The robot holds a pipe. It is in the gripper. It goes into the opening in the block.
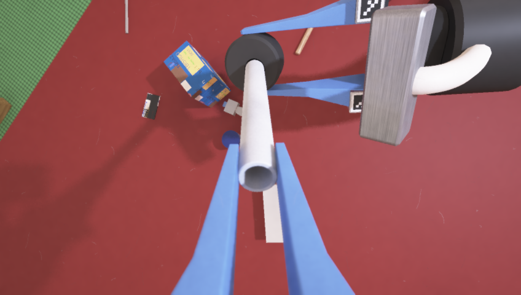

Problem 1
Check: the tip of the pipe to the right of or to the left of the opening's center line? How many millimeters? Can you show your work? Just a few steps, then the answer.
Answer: Tip at [254, 69], opening at [254, 69]
Gap along the axis ≈ 4.9 mm
Pushed straight in, it lands at [256, 67]
Its miss has a component of 1.5 px to the right
Scale that way ≈ 1.26 px/mm
Offset = 1.5 / 1.26 = 1.2 mm
Final answer: right, 1.2 mm

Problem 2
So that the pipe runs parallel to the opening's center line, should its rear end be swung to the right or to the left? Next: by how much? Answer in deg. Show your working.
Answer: Tip at [254, 69]
50 mm back along its center line: [255, 94]
If it were straight, that would be at [235, 93]
The difference has a component of 19.7 px to the right
At about 1.63 px/mm, that's 19.7 / 1.63 = 12.1 mm
Its rear end leans asin(12.1 / 50) = 14° that way, so its tip points to the left
Final answer: left, 14 degrees

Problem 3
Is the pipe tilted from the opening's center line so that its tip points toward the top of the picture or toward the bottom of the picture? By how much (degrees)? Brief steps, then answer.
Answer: Tip at [254, 69]
50 mm back along its center line: [255, 94]
If it were straight, that would be at [235, 93]
The difference has a component of 0.5 px toward the bottom of the picture
At about 1.6 px/mm, that's 0.5 / 1.6 = 0.3 mm
Its rear end leans asin(0.3 / 50) = 0° that way
Final answer: 0 degrees

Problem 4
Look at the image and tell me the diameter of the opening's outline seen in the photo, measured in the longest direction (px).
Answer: 22 px

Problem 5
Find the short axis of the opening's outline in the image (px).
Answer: 20 px

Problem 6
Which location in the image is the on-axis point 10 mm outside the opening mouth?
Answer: [251, 73]

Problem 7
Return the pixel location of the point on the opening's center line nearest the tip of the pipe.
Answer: [253, 71]
